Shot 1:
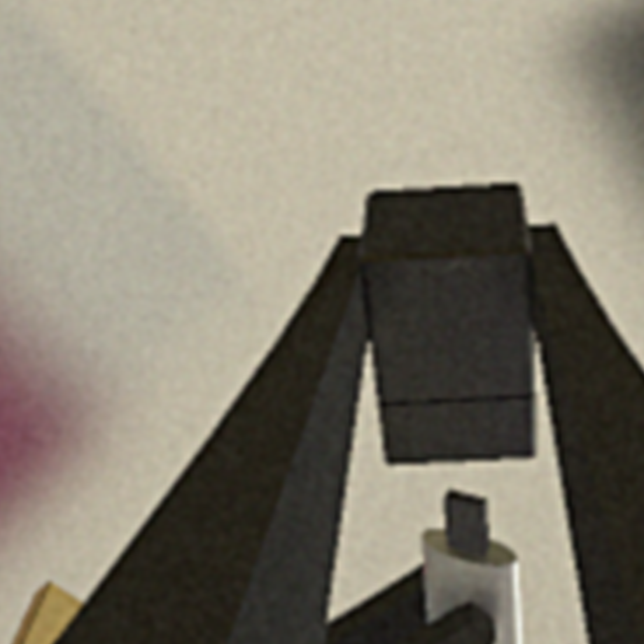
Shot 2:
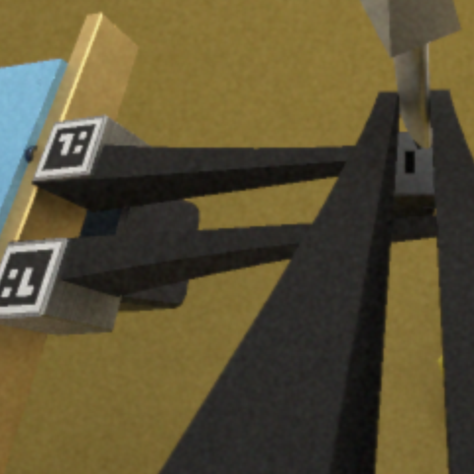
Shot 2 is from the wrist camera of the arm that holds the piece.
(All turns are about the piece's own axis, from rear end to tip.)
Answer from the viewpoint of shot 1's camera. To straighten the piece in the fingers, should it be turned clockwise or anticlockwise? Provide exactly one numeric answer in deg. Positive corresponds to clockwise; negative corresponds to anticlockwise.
-23
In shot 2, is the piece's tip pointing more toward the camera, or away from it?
away
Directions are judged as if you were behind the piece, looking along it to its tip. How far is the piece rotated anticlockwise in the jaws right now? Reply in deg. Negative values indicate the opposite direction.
23
